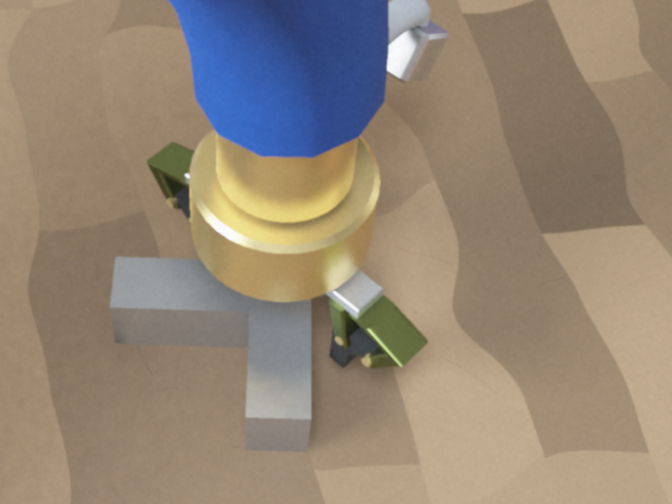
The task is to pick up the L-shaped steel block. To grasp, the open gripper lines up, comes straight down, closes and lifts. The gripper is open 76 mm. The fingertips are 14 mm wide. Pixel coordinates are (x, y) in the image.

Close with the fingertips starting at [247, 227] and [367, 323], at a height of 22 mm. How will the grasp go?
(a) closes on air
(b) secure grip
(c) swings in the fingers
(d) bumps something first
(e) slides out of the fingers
e
